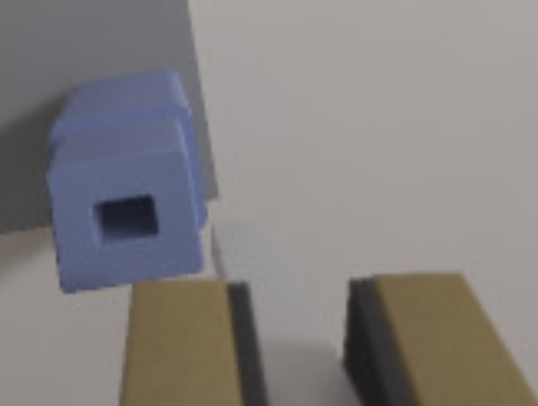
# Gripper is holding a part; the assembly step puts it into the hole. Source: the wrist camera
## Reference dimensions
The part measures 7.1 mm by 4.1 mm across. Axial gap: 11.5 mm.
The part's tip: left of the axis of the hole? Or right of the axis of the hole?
right

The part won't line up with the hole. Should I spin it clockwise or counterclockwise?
Spin it 7° counterclockwise.

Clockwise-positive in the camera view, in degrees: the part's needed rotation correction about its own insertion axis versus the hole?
-7°

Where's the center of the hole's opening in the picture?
[124, 220]

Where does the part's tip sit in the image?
[242, 240]

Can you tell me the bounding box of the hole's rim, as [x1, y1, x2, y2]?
[90, 195, 158, 245]

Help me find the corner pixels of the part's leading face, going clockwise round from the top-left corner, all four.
[210, 222], [271, 220], [273, 258], [212, 260]

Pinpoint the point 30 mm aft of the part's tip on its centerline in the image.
[292, 381]

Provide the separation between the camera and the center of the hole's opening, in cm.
11.0 cm

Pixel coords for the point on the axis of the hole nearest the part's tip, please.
[122, 253]

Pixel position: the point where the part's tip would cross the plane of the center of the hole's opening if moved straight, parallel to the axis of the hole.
[230, 208]

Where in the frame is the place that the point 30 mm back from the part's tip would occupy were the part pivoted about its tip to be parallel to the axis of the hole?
[292, 381]
